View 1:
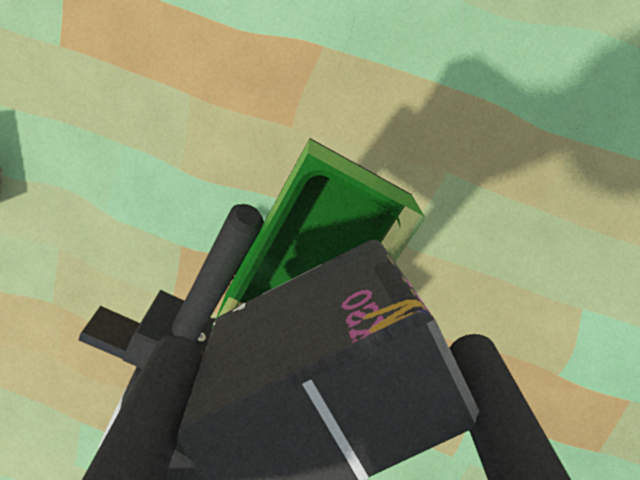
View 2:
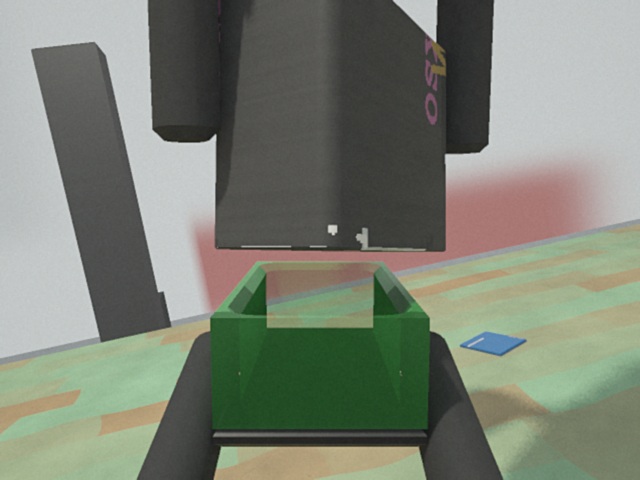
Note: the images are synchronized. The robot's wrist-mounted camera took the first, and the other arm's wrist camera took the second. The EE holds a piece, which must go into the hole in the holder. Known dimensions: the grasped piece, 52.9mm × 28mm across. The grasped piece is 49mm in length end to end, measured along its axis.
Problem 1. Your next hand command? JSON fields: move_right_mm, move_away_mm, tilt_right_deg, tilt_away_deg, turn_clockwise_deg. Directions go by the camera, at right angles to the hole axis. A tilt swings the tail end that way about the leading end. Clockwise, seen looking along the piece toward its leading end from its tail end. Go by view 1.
{"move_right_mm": -1.0, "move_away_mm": -9.5, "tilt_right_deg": -4, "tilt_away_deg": 7, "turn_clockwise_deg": -35}

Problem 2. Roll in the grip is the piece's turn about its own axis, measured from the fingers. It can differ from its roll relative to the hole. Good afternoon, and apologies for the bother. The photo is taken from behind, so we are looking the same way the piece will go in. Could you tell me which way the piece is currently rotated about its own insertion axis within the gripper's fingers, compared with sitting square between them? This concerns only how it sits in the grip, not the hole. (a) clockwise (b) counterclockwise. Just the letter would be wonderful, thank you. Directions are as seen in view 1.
b

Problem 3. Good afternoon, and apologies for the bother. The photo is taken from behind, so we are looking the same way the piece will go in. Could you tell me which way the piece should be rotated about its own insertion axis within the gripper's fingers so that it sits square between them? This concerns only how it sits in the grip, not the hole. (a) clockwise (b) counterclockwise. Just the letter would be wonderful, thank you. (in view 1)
a
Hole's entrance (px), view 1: (313, 275)
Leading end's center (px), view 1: (315, 318)
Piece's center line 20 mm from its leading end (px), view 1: (320, 353)
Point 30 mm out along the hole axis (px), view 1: (311, 332)
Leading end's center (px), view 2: (344, 250)
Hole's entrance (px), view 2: (319, 281)
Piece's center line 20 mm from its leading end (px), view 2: (344, 158)
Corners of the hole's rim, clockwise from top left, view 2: (267, 263), (372, 263), (405, 312), (234, 312)
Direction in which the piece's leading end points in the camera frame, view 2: [-0.01, 1.00, -0.03]
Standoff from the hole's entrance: 8.4 mm
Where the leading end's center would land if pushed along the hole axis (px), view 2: (344, 289)
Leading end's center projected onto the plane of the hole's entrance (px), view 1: (316, 304)
